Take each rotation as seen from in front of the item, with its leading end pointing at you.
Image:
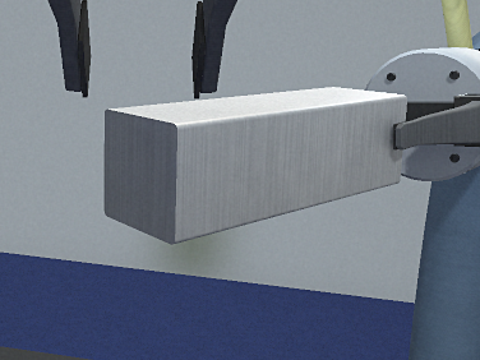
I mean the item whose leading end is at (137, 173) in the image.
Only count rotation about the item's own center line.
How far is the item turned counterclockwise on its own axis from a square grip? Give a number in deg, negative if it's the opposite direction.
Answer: -6
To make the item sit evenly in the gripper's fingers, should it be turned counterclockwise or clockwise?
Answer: Counterclockwise
